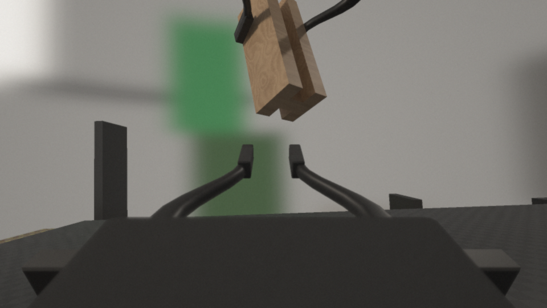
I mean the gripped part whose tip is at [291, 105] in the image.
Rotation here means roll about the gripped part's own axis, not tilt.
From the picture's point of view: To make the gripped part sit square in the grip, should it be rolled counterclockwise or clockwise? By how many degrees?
counterclockwise, 10 degrees
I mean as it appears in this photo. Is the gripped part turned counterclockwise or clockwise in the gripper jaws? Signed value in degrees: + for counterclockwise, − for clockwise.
-10
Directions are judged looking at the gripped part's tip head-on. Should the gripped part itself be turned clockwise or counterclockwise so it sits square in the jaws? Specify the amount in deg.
counterclockwise, 10 degrees
